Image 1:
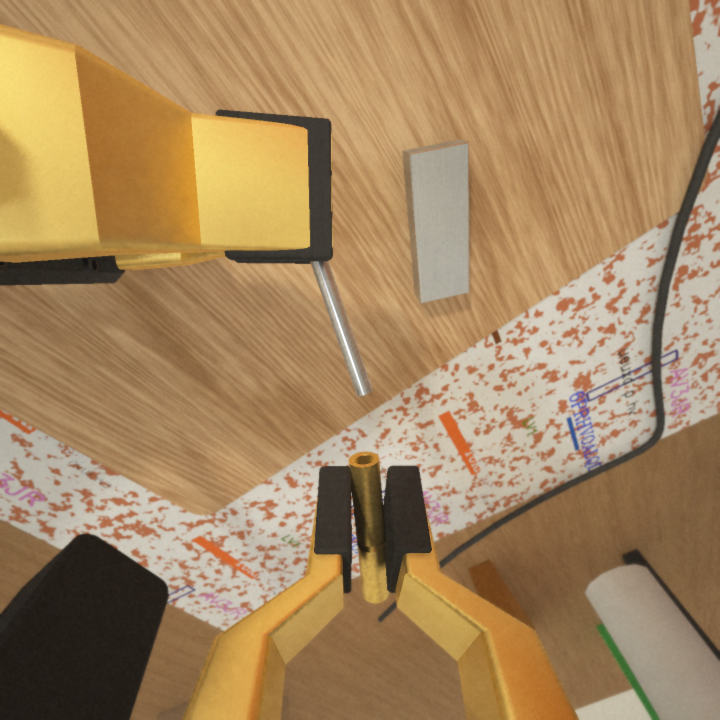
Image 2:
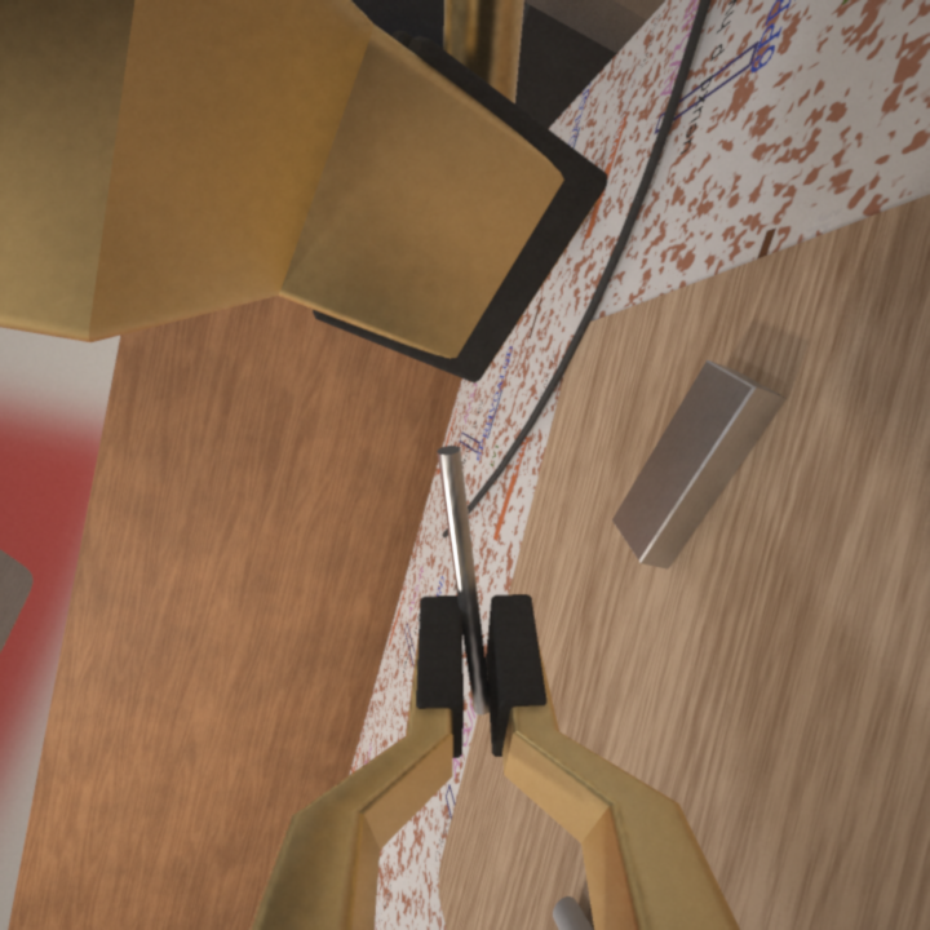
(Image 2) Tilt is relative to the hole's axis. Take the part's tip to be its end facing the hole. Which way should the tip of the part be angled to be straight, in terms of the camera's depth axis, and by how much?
Toward the camera, 12°
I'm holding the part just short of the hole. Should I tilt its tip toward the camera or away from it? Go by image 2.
Toward the camera.
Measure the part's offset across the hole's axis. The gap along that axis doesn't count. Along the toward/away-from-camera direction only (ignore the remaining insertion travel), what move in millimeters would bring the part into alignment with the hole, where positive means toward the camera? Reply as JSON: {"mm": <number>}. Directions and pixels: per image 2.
{"mm": 1.3}
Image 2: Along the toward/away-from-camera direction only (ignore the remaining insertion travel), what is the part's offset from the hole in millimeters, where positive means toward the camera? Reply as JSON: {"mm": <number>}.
{"mm": -1.3}
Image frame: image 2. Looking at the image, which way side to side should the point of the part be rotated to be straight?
Right
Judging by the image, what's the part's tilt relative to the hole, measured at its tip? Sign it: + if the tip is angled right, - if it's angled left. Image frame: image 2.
-9°
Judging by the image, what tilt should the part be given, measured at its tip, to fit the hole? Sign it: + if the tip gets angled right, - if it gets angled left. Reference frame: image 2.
9°
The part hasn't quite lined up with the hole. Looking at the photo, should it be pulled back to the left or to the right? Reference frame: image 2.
It should be pulled back to the right.
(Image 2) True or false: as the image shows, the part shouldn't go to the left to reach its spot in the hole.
True
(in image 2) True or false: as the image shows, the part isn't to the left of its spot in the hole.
False
